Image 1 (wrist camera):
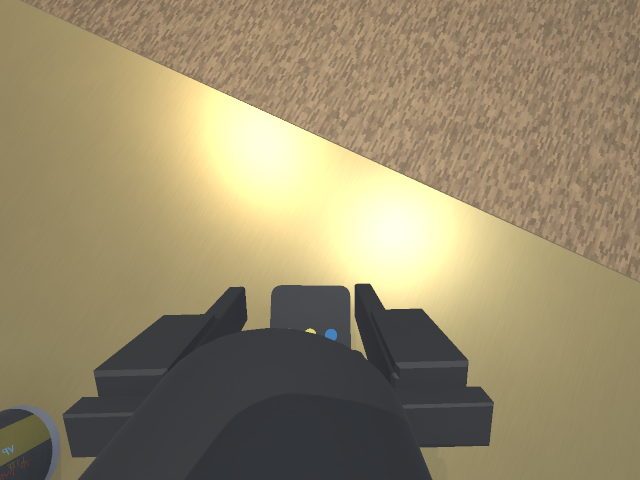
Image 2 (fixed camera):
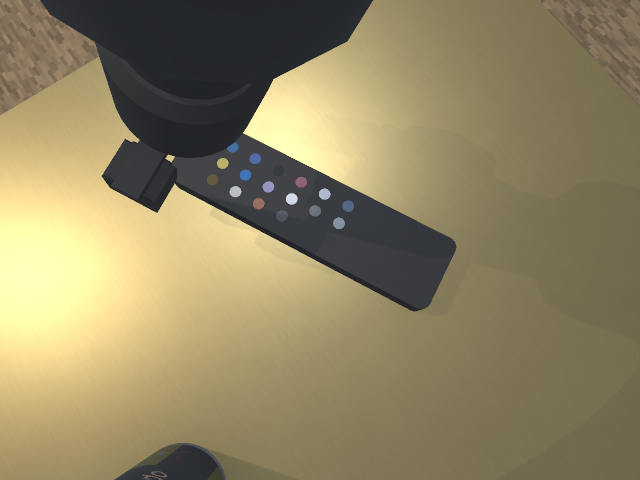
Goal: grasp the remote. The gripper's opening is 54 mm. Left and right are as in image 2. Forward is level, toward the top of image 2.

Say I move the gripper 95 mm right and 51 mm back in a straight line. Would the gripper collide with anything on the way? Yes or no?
No
